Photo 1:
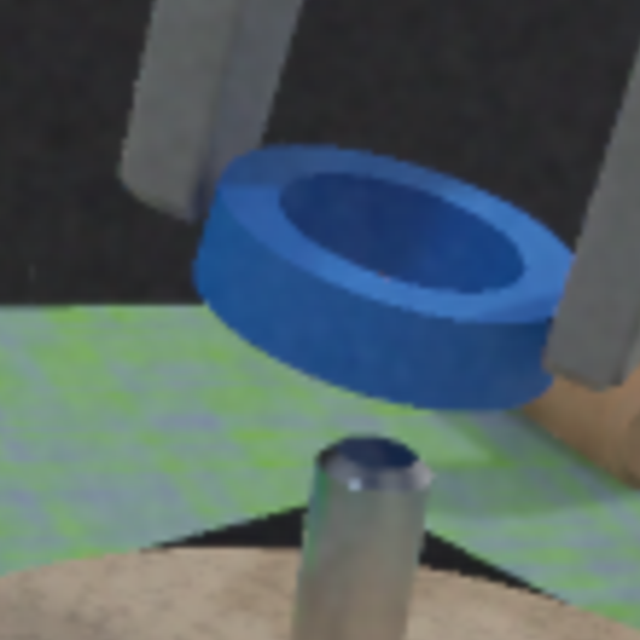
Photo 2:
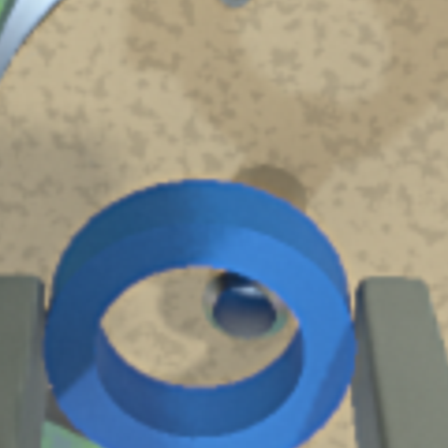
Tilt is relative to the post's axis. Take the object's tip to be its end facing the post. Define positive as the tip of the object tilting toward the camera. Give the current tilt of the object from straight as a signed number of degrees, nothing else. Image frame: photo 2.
-1.6

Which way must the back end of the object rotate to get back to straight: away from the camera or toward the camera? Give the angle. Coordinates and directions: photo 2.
Away from the camera, 1.6°

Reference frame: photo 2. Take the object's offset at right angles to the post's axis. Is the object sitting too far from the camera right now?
No

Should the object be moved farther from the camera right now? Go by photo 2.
Yes

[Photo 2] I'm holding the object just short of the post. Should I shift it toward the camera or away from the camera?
I should shift it away from the camera.

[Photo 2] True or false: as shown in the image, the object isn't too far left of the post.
False

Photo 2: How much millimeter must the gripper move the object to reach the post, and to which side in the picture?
4.6 mm to the right

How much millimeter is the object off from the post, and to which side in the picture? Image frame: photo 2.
4.6 mm to the left

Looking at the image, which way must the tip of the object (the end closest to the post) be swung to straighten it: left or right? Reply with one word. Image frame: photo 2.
right

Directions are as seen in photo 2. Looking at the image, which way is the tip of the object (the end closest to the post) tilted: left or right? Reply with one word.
left

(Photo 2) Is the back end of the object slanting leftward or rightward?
It slants rightward.
